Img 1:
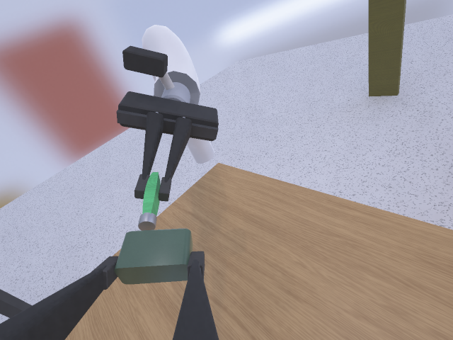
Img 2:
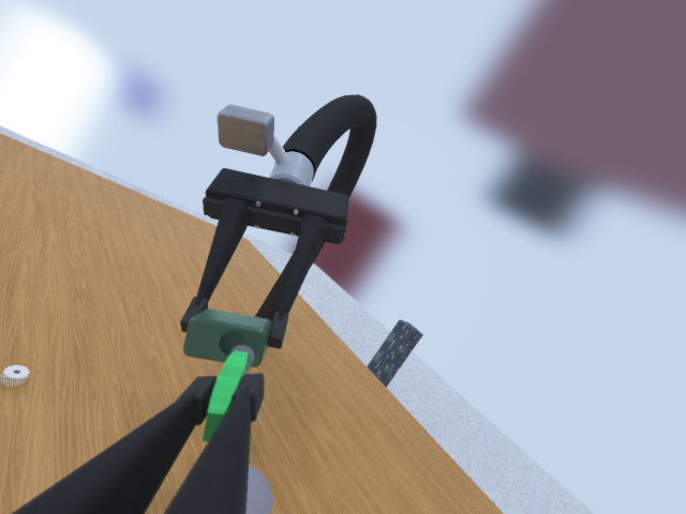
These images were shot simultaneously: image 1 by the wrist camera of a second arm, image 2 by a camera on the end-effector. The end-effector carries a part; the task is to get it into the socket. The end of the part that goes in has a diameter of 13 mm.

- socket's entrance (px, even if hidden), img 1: (154,237)
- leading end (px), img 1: (146,226)
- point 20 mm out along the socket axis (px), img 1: (159,215)
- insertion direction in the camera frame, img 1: [0.07, 0.65, -0.76]
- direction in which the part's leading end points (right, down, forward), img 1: [0.14, 0.59, -0.79]
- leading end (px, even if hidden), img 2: (241,356)
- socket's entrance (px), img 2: (232,343)
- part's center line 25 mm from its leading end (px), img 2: (233,378)
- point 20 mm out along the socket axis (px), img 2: (222,355)
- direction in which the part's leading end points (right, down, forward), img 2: [-0.14, -0.11, 0.98]
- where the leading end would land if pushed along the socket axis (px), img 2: (246,349)
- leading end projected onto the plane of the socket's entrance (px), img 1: (143,239)

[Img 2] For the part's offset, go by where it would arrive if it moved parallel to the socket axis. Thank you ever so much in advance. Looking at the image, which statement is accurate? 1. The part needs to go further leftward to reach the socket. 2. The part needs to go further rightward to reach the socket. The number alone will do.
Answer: 1

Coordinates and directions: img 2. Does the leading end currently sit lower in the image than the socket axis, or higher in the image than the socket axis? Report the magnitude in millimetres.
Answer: 4 mm lower

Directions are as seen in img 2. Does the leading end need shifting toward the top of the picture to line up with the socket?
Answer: yes

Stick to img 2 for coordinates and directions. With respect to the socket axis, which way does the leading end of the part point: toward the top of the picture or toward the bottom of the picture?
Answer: up

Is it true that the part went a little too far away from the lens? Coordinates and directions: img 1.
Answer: Yes
